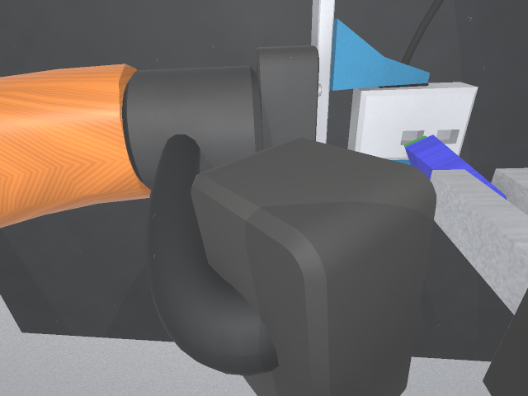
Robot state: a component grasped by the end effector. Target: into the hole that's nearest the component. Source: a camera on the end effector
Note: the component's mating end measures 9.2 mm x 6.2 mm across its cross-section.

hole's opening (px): [412, 137]
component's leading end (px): [415, 146]
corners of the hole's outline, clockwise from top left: [402, 131], [424, 130], [421, 144], [400, 145]
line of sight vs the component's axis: 31.1 deg
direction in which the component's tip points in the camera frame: [0.01, -0.48, 0.88]

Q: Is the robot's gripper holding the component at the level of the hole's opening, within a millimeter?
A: no
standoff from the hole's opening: 4.9 mm
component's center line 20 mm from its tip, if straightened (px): [437, 163]
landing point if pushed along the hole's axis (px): [411, 142]

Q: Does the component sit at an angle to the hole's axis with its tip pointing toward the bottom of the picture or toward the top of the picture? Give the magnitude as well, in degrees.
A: up, 0.3 deg

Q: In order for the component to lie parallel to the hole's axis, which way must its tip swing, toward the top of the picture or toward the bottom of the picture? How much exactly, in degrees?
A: down, 0.3 deg

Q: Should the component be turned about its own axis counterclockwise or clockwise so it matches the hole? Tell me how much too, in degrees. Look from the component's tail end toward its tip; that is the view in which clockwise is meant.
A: clockwise, 25.5 deg

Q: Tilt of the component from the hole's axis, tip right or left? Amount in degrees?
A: left, 0.7 deg

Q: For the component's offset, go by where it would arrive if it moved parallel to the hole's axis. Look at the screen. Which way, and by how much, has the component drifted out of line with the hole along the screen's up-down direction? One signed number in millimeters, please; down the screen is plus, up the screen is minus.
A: +2.2 mm

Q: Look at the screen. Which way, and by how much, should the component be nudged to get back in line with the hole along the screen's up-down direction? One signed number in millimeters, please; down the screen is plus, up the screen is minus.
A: -2.2 mm

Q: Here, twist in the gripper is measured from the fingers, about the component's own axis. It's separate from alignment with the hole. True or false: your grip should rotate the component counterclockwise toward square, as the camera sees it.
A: False

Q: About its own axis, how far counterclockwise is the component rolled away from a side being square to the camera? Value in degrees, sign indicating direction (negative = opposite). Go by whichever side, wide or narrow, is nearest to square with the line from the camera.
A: -27.3
